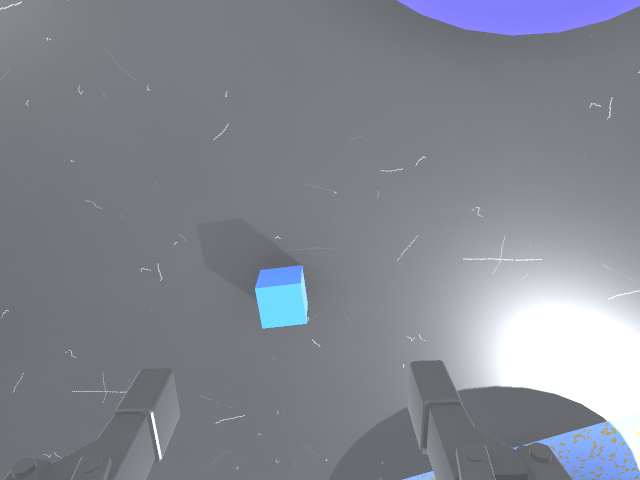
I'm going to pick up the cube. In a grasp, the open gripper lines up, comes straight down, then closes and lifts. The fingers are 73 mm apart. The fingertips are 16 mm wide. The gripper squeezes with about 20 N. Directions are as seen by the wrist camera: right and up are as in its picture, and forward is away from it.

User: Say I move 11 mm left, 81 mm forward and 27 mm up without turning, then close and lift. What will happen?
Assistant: It's held firmly, and lifts cleanly.

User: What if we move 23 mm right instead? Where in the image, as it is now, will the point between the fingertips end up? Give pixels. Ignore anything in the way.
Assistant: (365, 388)

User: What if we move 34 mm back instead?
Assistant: (283, 438)

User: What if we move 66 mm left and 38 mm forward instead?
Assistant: (136, 356)
